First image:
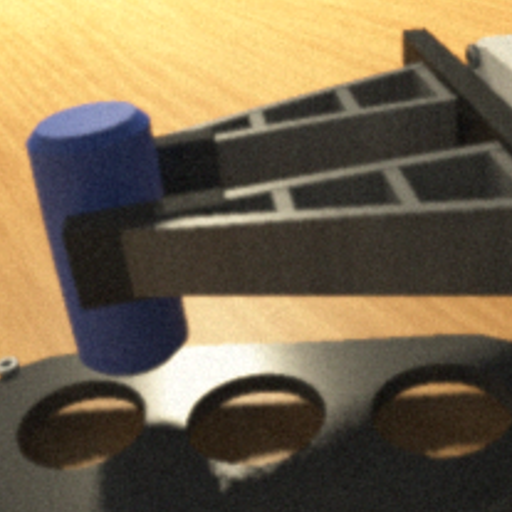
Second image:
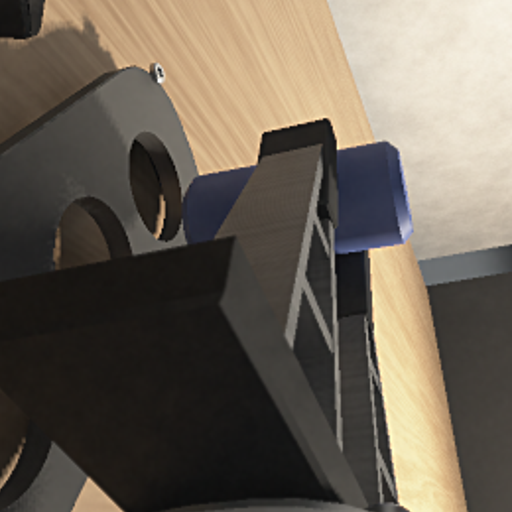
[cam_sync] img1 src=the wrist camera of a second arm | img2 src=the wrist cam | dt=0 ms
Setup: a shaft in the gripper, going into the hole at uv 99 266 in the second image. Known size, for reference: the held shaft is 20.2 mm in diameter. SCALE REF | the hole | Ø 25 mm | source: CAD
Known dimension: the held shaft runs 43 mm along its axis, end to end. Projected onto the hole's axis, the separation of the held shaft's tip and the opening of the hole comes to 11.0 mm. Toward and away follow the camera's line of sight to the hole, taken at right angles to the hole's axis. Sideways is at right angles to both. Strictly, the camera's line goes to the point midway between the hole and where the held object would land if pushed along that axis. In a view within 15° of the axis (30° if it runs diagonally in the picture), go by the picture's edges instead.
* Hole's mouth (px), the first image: (255, 416)
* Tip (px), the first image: (136, 350)
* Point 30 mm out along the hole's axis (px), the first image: (227, 267)
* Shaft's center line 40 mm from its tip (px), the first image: (88, 134)
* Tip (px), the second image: (198, 225)
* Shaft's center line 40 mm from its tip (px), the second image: (391, 192)
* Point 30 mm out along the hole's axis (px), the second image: (260, 234)
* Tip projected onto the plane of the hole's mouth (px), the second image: (149, 235)
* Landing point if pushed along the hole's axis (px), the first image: (149, 399)

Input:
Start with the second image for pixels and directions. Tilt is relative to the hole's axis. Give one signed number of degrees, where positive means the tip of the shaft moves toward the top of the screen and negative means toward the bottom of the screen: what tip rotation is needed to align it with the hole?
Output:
-1.7

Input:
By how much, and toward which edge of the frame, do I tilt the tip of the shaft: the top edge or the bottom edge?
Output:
1.7° toward the bottom edge

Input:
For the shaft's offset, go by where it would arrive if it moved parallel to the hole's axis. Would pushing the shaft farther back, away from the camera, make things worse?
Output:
Yes

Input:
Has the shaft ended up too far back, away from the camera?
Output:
Yes

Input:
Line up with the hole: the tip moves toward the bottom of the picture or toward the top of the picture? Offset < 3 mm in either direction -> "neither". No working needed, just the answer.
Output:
Down

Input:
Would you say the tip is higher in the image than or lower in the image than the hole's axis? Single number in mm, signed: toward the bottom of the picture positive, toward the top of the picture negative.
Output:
-3.9

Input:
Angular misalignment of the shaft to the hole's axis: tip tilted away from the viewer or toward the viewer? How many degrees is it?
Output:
Toward, 1.2°
